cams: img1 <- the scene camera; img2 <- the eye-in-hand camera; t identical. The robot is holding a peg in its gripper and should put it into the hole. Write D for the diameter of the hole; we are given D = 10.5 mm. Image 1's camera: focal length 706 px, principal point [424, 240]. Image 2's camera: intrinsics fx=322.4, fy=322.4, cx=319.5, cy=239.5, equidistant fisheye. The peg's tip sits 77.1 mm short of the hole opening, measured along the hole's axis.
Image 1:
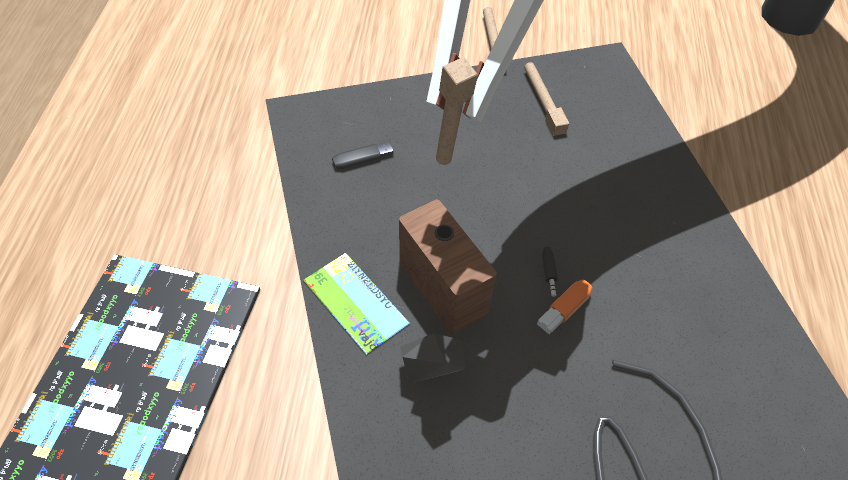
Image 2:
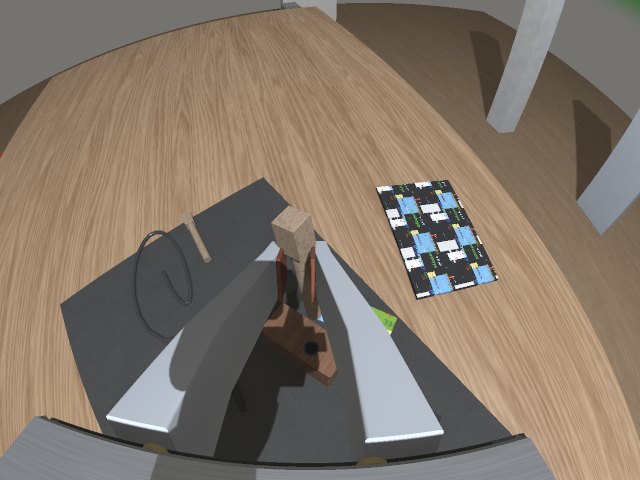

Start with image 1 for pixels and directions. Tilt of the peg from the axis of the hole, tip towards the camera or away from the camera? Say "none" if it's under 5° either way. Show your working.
Tip at [443, 158]
50 mm back along its center line: [452, 109]
If it were straight, that would be at [448, 96]
The difference has a component of 11.5 px towards the camera
At about 1.32 px/mm, that's 11.5 / 1.32 = 8.7 mm
Its top leans asin(8.7 / 50) = 10° that way, so its tip points away from the camera
Answer: away
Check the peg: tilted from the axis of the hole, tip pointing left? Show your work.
Tip at [443, 158]
50 mm back along its center line: [452, 109]
If it were straight, that would be at [448, 96]
The difference has a component of 5.5 px right
At about 1.86 px/mm, that's 5.5 / 1.86 = 3.0 mm
Its top leans asin(3.0 / 50) = 3° that way, so its tip points left
Answer: yes
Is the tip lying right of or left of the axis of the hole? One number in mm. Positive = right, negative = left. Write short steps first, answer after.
Tip at [443, 158], hole at [444, 232]
Gap along the axis ≈ 77.1 mm
Pushed straight in, it lands at [438, 232]
Its miss has a component of 6.2 px left
Scale that way ≈ 1.45 px/mm
Offset = 6.2 / 1.45 = 4.3 mm
Answer: -4.3
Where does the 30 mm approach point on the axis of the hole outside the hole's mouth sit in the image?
[446, 205]
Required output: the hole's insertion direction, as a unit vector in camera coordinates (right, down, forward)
[-0.03, 0.57, 0.82]
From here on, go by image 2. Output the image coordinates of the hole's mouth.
[311, 348]
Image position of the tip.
[314, 313]
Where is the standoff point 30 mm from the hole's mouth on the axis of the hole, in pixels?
[310, 338]
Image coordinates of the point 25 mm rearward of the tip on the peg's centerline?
[309, 291]
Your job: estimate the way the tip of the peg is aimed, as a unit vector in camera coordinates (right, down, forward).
[0.11, 0.67, 0.73]
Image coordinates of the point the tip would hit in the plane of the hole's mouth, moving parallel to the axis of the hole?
[315, 345]
